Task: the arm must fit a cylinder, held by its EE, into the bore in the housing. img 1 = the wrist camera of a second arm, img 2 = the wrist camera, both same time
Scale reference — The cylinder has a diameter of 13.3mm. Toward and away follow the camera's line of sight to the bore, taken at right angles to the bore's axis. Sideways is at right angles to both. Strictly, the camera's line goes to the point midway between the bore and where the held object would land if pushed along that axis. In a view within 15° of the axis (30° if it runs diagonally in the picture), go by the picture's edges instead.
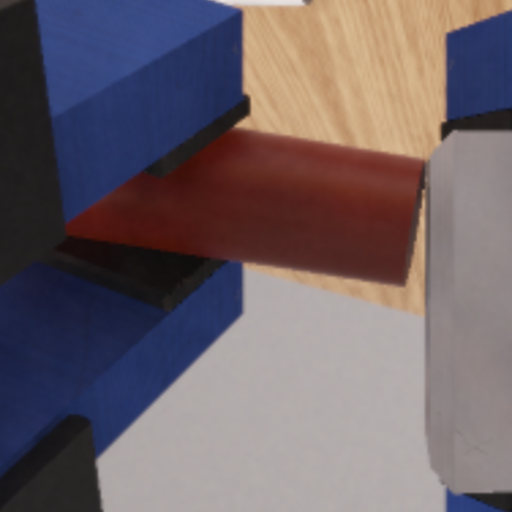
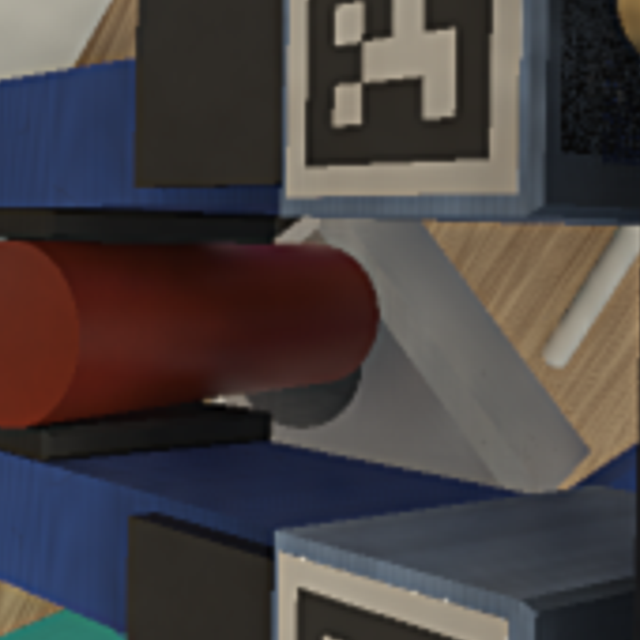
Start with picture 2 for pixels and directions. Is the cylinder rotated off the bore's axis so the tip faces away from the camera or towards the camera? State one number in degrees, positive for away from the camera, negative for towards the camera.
-7
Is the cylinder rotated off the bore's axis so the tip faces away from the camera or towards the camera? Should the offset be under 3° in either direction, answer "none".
towards
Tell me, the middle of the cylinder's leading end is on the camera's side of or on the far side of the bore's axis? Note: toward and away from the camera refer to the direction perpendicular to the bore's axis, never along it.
camera's side
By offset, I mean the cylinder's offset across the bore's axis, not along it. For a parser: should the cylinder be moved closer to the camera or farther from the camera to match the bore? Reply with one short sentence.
It should be moved farther from the camera.
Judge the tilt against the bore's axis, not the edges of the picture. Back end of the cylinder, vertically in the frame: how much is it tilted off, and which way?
8°, up
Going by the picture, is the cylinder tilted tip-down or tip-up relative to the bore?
tip-down
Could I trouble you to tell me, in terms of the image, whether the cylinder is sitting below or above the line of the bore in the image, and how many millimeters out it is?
Above, 3.4 mm
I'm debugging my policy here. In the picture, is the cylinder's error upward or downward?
Upward
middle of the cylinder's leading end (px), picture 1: (415, 223)
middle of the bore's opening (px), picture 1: (427, 244)
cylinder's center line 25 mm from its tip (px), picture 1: (162, 182)
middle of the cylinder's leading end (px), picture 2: (317, 313)
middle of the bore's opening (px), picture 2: (295, 359)
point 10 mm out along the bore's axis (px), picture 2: (253, 376)
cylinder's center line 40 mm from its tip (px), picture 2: (36, 331)
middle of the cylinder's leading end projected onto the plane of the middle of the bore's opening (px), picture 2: (322, 311)
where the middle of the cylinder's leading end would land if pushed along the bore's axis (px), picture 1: (428, 223)
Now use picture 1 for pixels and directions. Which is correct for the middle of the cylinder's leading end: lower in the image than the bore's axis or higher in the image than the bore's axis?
higher
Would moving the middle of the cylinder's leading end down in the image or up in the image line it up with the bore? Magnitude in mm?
down, 2.2 mm
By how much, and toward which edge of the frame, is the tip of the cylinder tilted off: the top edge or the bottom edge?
9° toward the bottom edge
